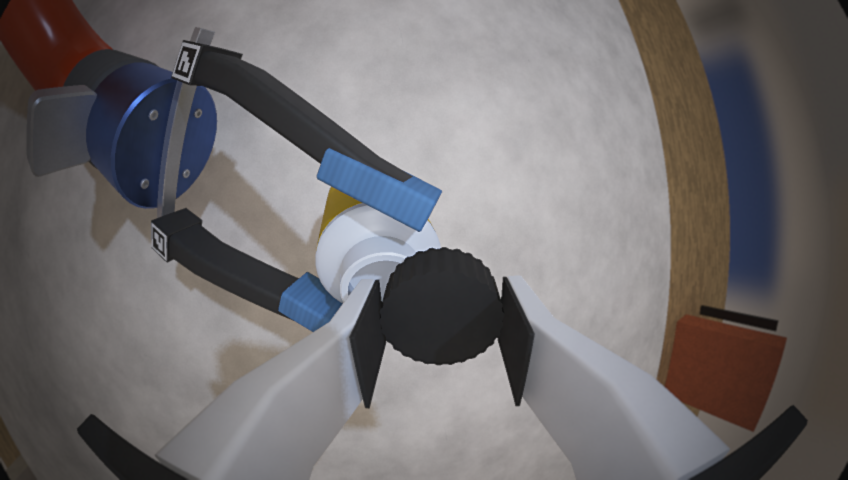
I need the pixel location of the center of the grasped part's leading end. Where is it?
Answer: (441, 296)
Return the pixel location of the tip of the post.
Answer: (383, 290)
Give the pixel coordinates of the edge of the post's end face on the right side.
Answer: (424, 279)
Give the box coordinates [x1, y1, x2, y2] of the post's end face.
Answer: [341, 255, 425, 321]
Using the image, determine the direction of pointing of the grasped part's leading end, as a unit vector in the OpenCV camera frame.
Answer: [0.04, -0.43, 0.90]
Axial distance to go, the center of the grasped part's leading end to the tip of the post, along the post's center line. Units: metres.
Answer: 0.0048 m
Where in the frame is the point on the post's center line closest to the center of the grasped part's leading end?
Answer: (385, 300)
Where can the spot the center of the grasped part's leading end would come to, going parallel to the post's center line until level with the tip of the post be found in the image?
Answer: (437, 287)
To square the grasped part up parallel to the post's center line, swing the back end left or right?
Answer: right
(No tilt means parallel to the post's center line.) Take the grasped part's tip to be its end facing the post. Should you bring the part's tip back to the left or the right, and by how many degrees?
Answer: The left, 13°
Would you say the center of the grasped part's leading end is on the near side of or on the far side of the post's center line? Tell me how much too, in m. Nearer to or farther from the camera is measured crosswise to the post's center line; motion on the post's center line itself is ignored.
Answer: 0.0051 m to the far side
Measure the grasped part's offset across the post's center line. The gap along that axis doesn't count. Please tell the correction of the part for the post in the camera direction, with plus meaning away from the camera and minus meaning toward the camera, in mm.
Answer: -5.1 mm
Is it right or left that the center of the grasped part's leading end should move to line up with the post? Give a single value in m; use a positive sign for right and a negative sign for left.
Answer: -0.0174
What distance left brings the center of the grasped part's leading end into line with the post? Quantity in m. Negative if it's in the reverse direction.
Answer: 0.0174
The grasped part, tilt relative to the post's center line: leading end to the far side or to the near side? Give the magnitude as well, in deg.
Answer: 7° to the far side
